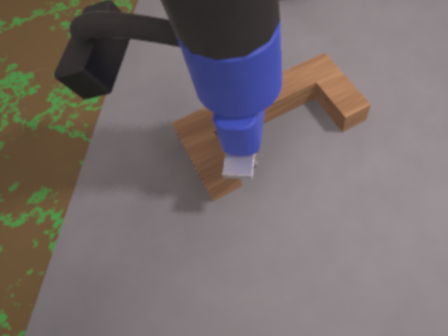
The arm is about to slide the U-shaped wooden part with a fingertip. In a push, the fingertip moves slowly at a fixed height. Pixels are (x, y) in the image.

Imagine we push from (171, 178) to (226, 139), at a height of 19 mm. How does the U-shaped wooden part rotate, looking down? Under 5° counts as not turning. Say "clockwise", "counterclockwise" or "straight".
straight
